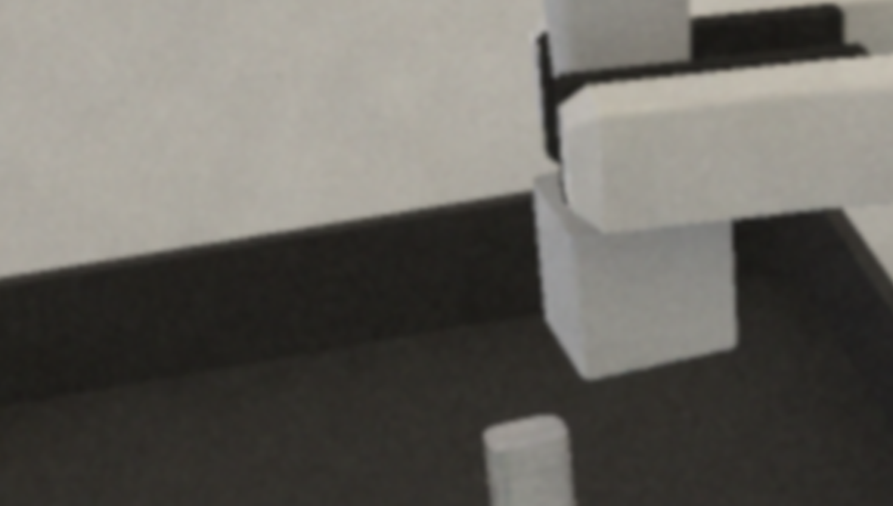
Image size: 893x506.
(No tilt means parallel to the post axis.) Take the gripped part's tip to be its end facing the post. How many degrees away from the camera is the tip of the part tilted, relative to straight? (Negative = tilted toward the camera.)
1.6°
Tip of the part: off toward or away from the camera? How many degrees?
Away, 1.6°
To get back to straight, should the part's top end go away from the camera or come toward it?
Away
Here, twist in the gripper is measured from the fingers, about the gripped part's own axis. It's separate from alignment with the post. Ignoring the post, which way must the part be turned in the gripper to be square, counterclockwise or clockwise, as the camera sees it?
It must be turned clockwise in the gripper.
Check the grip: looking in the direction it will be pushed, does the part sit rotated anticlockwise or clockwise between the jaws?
It sits rotated anticlockwise between the jaws.
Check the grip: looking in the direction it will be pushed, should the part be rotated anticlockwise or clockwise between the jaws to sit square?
It should be rotated clockwise between the jaws.
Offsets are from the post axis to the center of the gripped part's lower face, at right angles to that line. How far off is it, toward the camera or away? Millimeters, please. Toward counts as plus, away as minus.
-2.8 mm
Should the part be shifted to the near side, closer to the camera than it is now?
Yes
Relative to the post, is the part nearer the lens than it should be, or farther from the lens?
Farther
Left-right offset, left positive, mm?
-9.3 mm
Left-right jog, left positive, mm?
9.3 mm
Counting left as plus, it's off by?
-9.3 mm
